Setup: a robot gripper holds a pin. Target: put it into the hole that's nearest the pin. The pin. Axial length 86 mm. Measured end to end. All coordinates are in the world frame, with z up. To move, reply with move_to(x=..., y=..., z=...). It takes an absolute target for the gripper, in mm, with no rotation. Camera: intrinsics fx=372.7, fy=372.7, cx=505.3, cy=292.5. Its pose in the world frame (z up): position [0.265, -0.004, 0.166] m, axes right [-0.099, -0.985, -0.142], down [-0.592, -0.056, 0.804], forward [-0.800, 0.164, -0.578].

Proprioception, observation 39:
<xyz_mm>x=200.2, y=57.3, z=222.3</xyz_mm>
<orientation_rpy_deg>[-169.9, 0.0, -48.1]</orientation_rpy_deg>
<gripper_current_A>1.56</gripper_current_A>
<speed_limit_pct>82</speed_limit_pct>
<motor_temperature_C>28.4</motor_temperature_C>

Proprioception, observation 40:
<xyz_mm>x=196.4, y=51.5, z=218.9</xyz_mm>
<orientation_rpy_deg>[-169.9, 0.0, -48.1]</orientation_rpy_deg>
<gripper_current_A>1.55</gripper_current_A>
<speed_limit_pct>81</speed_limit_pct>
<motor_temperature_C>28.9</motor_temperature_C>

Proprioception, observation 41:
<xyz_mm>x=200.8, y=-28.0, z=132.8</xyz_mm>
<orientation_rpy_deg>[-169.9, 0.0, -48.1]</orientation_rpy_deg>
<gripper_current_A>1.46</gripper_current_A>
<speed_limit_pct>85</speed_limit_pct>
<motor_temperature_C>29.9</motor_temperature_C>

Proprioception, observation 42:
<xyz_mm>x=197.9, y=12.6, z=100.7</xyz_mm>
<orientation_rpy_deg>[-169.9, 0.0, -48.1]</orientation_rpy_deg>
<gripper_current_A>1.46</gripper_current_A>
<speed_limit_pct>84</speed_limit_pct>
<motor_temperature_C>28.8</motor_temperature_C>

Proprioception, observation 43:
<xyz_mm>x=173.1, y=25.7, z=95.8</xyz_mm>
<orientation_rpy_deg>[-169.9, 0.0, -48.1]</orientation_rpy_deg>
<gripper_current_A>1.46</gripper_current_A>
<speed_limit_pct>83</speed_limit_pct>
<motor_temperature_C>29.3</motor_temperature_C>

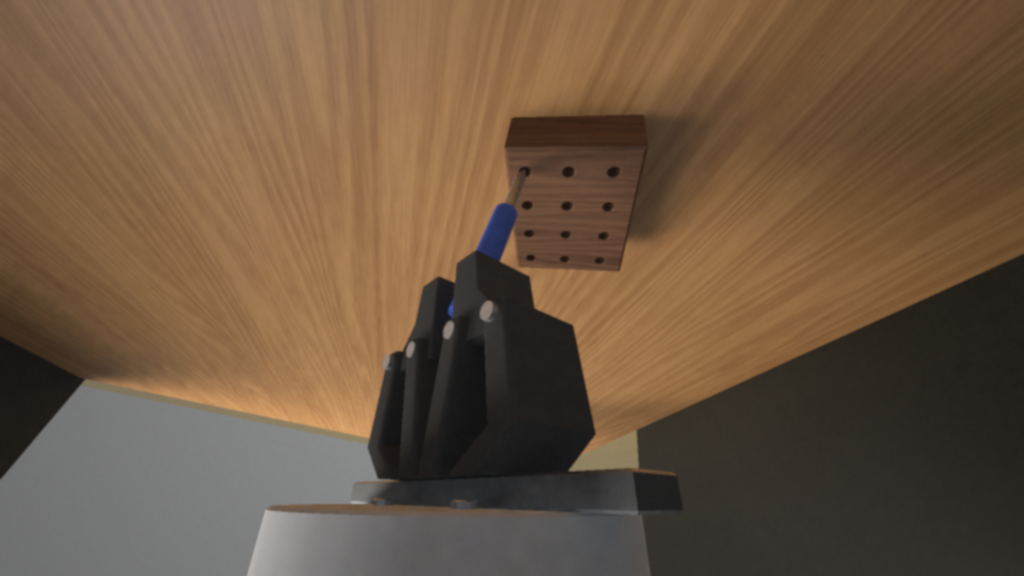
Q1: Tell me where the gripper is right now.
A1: x=173.1, y=25.7, z=95.8
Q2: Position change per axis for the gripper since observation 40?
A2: x=-23.3, y=-25.8, z=-123.1
